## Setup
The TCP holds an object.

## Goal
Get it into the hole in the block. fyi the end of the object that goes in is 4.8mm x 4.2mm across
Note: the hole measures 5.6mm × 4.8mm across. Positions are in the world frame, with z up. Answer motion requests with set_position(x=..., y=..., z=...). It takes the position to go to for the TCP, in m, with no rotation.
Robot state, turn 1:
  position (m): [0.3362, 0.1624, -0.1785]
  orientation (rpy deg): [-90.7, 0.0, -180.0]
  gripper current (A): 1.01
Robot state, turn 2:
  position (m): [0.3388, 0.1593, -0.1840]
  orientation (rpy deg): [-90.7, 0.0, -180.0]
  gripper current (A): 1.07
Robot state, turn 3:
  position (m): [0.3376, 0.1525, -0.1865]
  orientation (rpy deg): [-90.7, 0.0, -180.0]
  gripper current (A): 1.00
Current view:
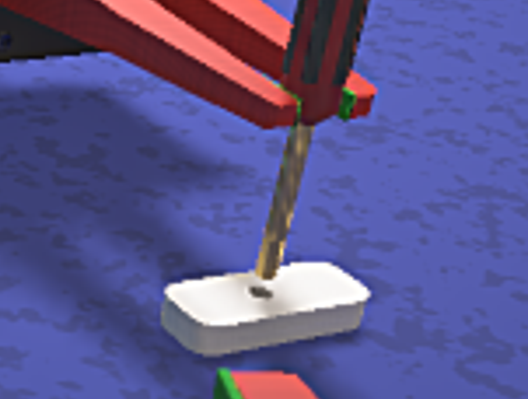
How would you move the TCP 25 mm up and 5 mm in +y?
set_position(x=0.3376, y=0.1575, z=-0.1615)
